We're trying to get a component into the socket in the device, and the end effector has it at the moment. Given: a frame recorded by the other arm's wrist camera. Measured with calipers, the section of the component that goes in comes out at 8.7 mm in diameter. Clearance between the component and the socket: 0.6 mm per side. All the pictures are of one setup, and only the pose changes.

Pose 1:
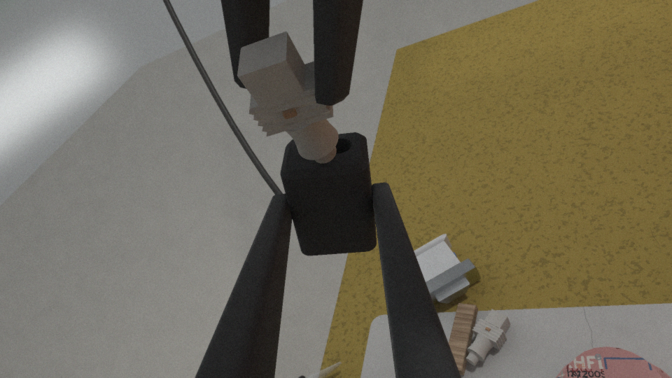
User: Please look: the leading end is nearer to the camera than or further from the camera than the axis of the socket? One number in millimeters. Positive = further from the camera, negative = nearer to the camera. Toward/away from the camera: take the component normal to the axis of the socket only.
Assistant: -7.5
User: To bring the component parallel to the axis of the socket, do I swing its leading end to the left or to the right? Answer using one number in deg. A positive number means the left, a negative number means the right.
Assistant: 14.6
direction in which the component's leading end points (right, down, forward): [0.35, 0.53, 0.77]

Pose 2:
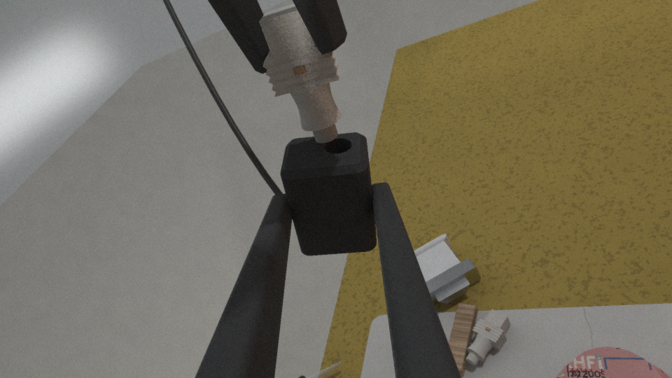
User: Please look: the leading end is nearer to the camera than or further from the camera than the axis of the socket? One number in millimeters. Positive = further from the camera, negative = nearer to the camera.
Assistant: 2.4
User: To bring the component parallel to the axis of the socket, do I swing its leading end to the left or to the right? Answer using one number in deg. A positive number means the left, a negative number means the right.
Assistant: 8.0
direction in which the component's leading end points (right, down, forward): [0.28, 0.80, 0.54]

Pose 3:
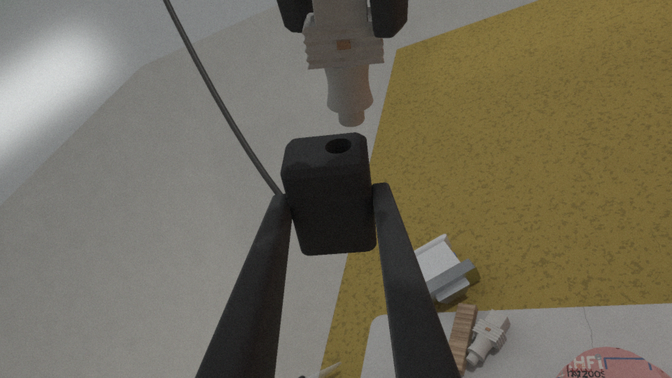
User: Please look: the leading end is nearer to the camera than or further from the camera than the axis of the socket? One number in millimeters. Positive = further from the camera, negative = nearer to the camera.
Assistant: -8.2
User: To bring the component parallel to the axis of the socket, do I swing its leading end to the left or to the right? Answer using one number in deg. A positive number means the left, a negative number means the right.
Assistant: -1.8
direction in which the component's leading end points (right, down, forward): [0.10, 0.76, 0.64]

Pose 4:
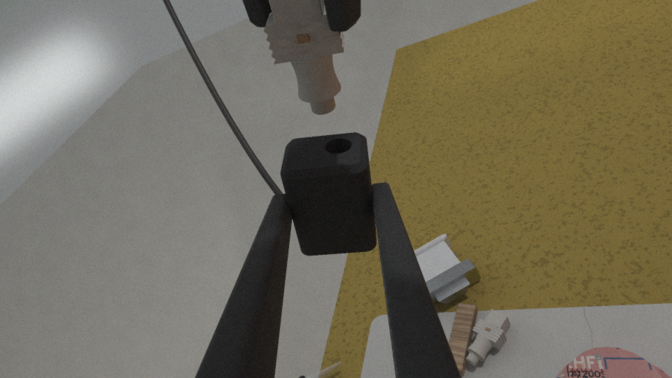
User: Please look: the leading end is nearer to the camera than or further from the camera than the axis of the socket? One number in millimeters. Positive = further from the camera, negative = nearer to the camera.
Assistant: 3.5
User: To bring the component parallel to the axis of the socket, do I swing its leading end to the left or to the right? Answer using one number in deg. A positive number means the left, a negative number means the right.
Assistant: 3.3
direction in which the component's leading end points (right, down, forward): [0.19, 0.73, 0.66]

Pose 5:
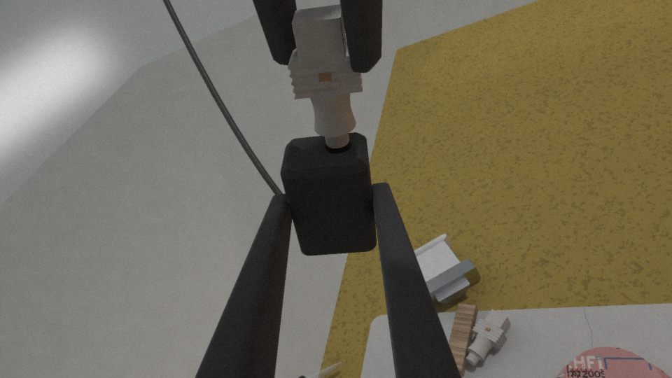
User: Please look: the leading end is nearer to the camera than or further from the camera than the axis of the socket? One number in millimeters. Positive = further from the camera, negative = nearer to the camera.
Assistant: 0.0
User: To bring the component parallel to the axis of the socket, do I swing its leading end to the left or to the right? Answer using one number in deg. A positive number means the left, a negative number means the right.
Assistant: 0.0
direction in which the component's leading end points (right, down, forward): [0.14, 0.77, 0.63]

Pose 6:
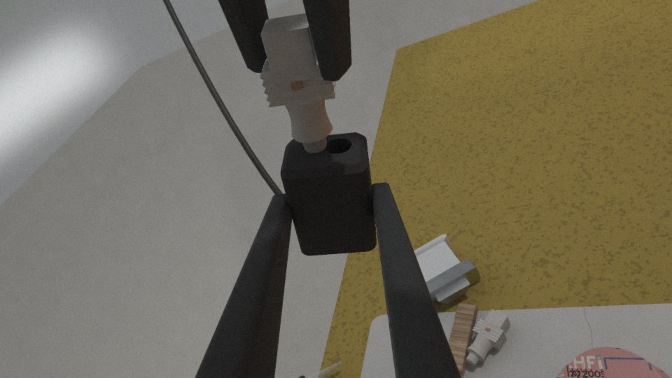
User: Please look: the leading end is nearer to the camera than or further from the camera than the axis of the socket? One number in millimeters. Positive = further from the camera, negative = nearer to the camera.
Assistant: 1.8
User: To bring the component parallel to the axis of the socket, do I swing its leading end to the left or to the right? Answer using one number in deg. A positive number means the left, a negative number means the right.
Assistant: 1.8
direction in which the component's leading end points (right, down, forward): [0.16, 0.75, 0.65]

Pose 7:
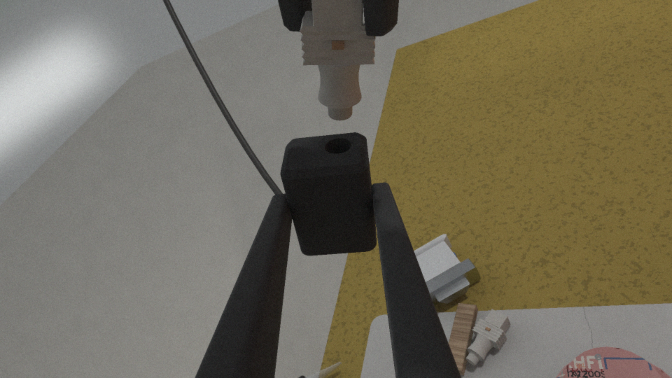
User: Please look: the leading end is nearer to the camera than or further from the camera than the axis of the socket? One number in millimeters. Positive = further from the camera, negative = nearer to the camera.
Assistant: 2.0
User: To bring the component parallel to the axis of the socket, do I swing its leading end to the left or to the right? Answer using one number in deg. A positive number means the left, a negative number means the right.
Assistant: -6.1
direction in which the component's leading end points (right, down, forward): [0.02, 0.73, 0.68]

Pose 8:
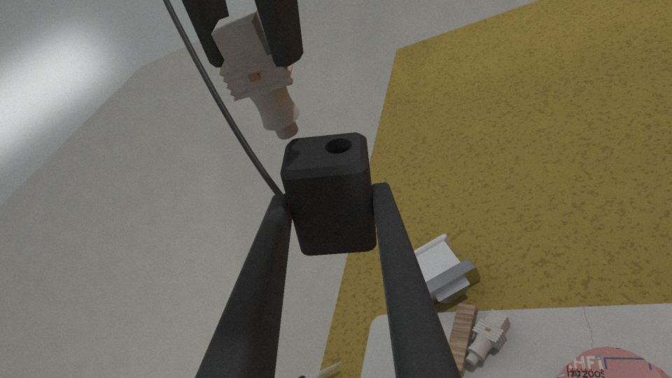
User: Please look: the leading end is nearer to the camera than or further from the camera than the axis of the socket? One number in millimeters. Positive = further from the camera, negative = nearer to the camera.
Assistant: 14.4
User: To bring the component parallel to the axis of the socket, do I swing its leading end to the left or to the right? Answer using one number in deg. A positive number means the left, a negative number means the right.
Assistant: 10.4
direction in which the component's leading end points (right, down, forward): [0.31, 0.71, 0.63]
